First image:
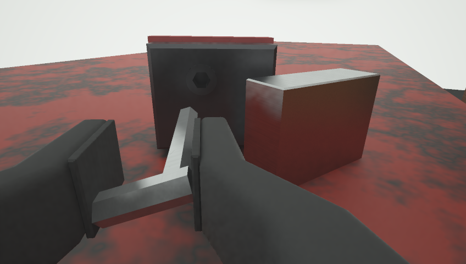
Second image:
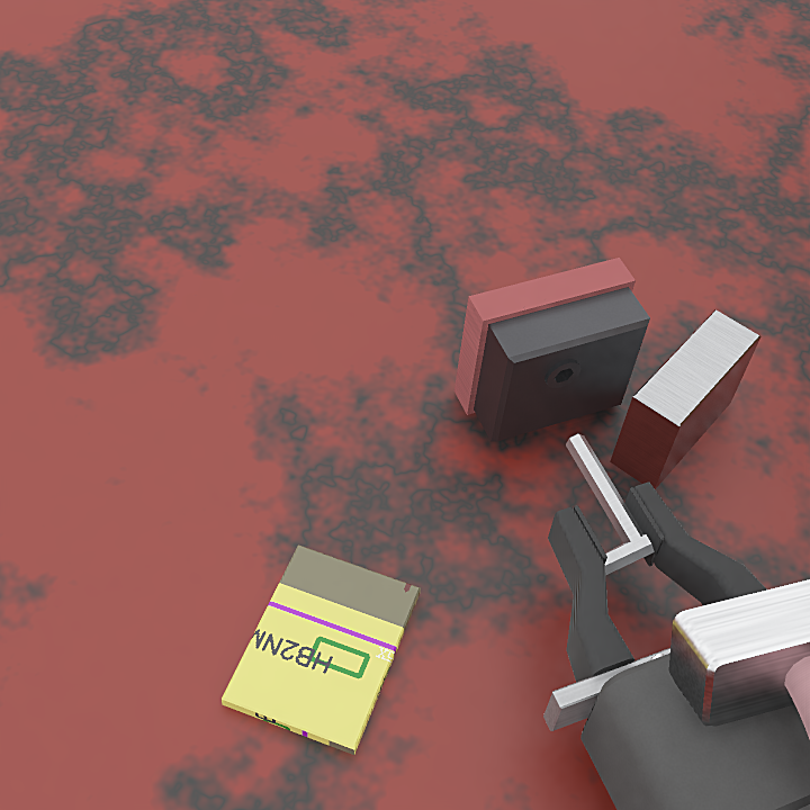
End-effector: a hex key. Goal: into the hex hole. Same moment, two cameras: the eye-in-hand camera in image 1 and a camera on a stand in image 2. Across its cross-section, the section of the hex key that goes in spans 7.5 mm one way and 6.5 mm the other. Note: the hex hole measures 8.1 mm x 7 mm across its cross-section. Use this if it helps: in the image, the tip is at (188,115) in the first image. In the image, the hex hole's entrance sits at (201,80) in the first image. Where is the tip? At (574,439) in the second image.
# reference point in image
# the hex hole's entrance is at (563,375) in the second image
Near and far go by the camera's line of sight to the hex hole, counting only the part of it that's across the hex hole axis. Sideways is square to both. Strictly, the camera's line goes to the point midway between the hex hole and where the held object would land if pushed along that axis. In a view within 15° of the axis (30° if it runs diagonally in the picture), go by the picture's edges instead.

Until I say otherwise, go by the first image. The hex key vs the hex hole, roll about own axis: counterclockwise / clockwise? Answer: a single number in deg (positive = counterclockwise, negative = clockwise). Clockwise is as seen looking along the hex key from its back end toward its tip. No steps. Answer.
16.2
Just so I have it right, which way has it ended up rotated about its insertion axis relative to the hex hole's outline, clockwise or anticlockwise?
Anticlockwise
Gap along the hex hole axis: 21.9 mm
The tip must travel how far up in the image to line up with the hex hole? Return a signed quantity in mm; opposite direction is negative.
9.2
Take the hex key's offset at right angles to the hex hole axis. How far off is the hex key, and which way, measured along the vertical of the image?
9.2 mm toward the bottom
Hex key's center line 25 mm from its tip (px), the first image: (183,142)
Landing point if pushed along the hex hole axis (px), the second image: (547,394)
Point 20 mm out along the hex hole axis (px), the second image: (589,416)
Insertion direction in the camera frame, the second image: [-0.37, -0.75, 0.55]
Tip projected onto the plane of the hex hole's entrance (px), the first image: (190,100)
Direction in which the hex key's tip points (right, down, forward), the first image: [-0.10, -0.37, 0.92]
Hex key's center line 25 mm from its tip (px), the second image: (606,493)
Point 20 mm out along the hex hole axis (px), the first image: (201,90)
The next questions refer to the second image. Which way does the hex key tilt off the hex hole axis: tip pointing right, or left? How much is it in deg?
0.0°
